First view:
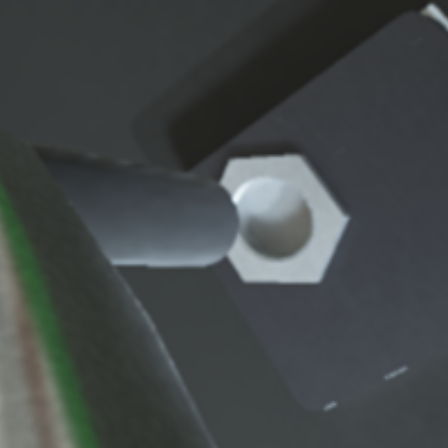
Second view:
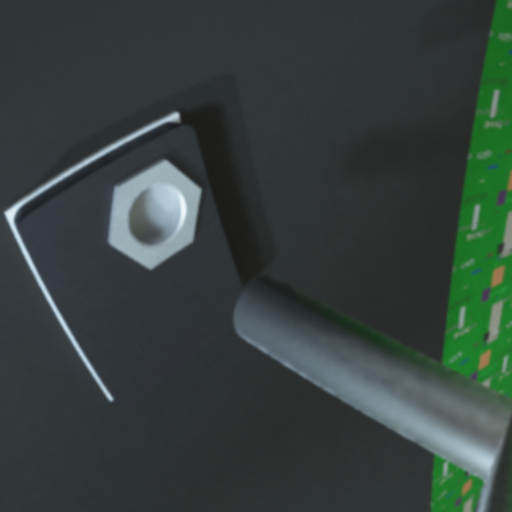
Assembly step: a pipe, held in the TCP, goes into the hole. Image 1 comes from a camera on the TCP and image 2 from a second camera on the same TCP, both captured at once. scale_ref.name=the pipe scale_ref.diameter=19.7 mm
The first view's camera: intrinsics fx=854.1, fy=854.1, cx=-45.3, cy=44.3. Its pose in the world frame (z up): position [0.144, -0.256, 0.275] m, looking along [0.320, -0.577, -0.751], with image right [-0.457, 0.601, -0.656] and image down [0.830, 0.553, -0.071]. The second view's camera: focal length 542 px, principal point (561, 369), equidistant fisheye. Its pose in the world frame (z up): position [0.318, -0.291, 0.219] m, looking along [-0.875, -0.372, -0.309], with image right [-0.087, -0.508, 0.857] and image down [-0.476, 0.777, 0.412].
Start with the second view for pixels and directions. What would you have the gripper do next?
Tilt the pipe's rear end 7.2° toward the camera, pivoting on its leading end. Shift the pipe 7 mm up in the image and 10 mm toward the camera. Then guide it straight in.
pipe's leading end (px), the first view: (196, 219)
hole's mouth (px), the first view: (271, 218)
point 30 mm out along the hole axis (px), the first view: (228, 228)
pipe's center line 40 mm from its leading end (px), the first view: (105, 210)
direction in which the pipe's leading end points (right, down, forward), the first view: [0.63, 0.20, 0.75]
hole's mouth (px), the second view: (156, 215)
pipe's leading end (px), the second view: (259, 308)
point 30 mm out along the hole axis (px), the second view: (189, 236)
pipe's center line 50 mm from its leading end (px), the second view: (390, 382)
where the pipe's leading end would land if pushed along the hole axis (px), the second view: (165, 243)
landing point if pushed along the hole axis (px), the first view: (306, 199)
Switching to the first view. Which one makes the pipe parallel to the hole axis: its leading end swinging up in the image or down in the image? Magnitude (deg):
up, 6.8°
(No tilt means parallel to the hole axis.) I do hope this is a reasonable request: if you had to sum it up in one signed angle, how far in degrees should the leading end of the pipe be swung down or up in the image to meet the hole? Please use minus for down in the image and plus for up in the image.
+6.8°
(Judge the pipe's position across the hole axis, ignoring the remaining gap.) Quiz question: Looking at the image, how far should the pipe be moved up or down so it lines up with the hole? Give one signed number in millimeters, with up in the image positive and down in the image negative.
-3 mm
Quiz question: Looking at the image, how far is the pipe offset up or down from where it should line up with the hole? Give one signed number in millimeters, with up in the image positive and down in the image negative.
+3 mm
